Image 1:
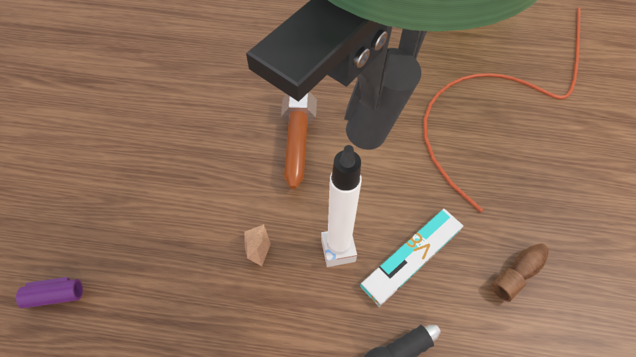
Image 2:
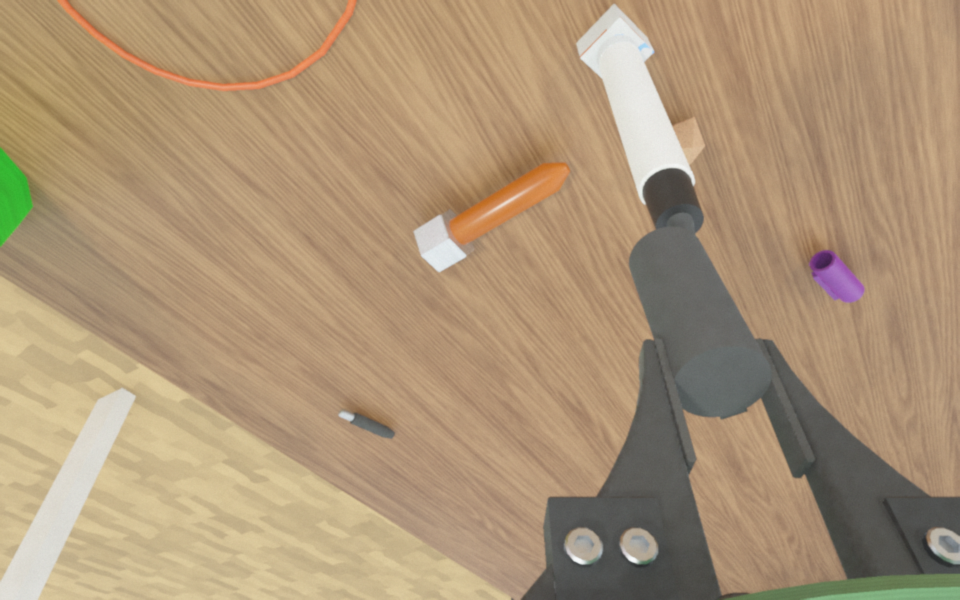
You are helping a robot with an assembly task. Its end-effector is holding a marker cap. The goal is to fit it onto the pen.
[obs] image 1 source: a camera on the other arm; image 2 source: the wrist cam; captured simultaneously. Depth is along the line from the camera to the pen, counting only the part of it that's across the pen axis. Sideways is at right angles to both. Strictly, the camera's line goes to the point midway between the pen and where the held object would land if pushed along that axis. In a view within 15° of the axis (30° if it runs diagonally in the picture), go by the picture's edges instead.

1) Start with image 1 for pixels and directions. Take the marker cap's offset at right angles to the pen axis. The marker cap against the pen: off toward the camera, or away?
away
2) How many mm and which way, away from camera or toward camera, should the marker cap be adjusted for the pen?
5.7 mm toward the camera.
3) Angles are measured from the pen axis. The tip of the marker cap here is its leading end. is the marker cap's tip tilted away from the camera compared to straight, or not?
yes
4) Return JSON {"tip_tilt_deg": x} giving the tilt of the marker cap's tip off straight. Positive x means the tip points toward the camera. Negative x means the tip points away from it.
{"tip_tilt_deg": -4}
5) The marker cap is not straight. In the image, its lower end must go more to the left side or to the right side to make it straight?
right
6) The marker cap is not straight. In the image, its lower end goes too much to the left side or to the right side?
left
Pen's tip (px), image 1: (348, 148)
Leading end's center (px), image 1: (365, 131)
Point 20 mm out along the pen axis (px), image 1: (351, 122)
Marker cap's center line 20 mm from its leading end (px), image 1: (377, 107)
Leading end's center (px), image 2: (665, 258)
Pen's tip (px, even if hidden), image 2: (689, 249)
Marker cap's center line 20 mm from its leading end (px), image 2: (686, 305)
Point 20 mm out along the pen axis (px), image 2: (709, 304)
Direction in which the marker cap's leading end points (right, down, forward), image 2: [0.02, -0.58, 0.82]
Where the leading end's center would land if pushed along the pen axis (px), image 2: (659, 240)
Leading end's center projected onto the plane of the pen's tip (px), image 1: (364, 140)
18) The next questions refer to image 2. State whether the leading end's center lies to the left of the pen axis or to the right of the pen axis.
Left
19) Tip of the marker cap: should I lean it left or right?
Right.
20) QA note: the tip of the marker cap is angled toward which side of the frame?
Left
